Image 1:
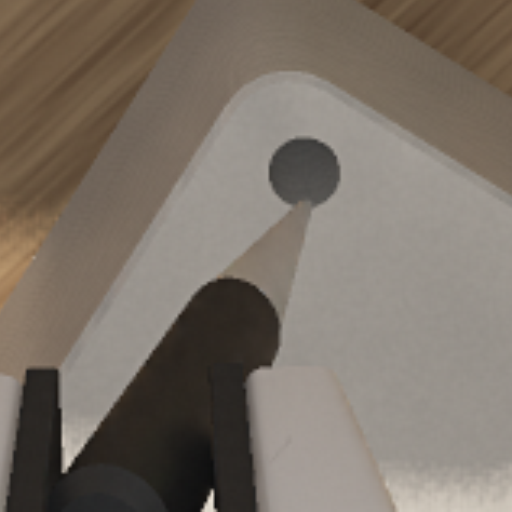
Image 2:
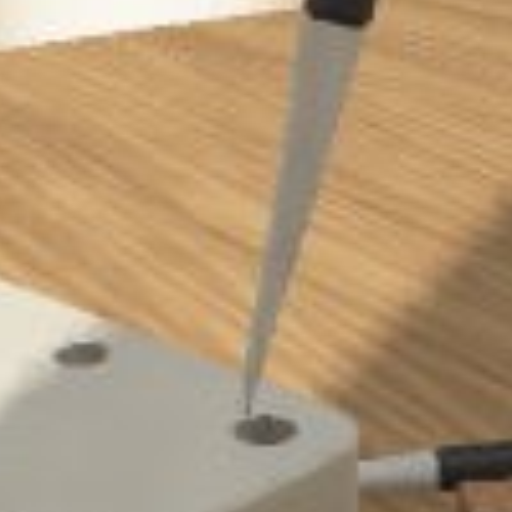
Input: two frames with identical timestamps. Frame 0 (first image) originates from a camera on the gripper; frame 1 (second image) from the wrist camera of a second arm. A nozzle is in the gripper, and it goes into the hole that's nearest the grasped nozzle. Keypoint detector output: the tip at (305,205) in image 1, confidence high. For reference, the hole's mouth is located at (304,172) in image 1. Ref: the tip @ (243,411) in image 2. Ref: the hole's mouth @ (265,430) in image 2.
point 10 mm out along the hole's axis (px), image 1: (314,217)
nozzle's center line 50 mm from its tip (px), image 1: (214,359)
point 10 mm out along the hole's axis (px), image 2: (264,344)
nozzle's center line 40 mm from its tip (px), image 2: (330,41)
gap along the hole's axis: 2.0 mm
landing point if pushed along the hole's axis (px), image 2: (243,428)
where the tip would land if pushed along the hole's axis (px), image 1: (303,196)

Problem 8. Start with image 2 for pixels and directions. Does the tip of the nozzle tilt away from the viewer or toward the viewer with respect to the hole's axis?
toward

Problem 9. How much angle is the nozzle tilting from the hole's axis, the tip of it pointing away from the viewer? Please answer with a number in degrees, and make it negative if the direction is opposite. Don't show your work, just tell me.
-10.1

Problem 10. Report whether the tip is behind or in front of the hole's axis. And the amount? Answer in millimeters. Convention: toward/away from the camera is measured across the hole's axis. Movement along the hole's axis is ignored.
behind, 0.6 mm

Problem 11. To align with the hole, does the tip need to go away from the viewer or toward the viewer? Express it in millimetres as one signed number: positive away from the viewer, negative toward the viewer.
-0.6

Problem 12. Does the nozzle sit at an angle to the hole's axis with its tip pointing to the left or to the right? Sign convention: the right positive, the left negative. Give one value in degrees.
-14.1

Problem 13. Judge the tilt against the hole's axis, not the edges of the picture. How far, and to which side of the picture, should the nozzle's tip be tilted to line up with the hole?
14.1° to the right

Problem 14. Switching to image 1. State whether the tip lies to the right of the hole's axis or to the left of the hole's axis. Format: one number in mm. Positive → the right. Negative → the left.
-0.6

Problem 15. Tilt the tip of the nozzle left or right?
Left

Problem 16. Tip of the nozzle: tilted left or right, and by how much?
Right by 9.6°
